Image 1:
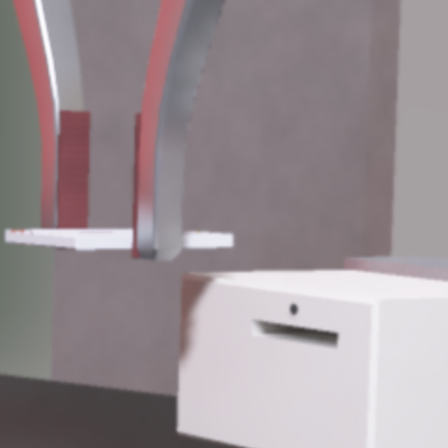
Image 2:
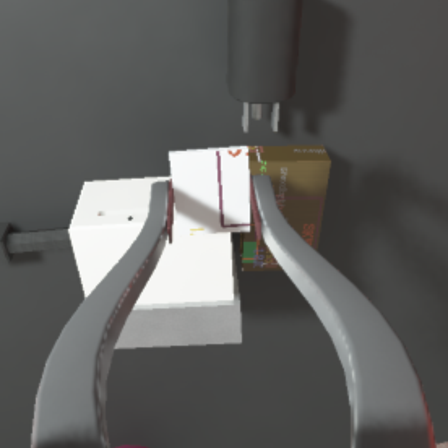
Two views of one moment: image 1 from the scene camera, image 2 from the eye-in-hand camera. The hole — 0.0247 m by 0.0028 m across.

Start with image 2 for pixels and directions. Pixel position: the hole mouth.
[131, 211]
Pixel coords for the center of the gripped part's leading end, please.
[214, 231]
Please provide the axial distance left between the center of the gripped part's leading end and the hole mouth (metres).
0.0007
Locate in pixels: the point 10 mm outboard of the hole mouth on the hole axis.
[127, 189]
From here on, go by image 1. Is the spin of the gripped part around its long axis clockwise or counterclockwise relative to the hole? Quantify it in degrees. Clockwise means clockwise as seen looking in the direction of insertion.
1° counterclockwise
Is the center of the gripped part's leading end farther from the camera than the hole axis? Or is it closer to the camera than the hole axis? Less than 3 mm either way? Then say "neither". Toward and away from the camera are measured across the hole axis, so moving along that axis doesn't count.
farther
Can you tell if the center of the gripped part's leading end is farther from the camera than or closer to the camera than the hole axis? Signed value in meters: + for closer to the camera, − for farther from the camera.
-0.0284
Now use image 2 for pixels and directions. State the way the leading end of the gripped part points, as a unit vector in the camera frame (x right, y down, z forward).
[0.08, 0.88, 0.47]
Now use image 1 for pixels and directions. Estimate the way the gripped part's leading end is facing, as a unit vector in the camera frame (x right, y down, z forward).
[0.78, -0.05, 0.62]
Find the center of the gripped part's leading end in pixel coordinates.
[194, 237]
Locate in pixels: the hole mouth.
[294, 333]
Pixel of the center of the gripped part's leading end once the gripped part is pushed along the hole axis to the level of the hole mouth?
[198, 237]
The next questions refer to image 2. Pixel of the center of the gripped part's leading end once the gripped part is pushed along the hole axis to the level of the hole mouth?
[214, 233]
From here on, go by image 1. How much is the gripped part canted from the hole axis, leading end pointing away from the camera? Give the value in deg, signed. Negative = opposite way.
0
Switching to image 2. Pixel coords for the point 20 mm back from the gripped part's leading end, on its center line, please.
[210, 182]
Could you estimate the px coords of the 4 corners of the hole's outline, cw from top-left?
[98, 211], [165, 207], [164, 211], [97, 215]
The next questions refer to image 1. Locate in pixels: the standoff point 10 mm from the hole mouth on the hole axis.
[246, 335]
